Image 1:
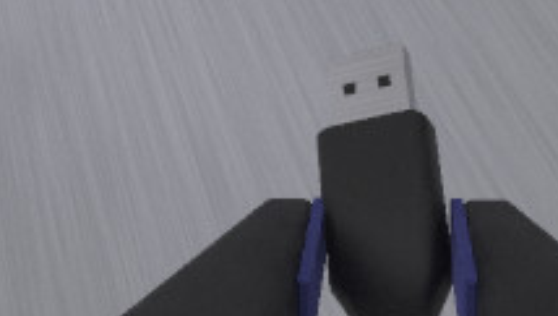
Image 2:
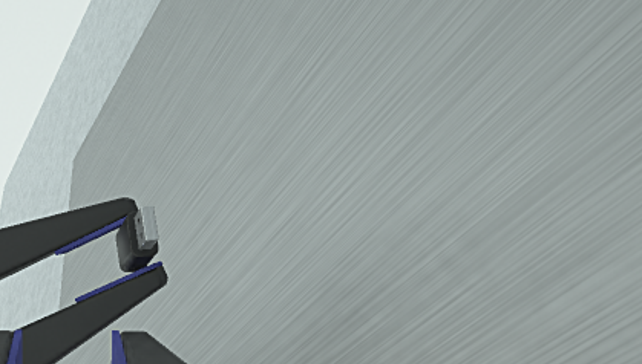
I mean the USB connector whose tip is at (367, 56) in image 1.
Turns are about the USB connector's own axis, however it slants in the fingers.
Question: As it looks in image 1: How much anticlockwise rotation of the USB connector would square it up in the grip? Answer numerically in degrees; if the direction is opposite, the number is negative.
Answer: -17.0

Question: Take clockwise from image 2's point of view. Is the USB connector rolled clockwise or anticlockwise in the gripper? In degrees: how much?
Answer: 17.0° clockwise

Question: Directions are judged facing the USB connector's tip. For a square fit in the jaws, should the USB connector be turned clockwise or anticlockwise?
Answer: Anticlockwise

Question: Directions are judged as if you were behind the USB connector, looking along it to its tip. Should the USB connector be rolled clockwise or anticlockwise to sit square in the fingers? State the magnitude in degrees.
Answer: 17.0° clockwise
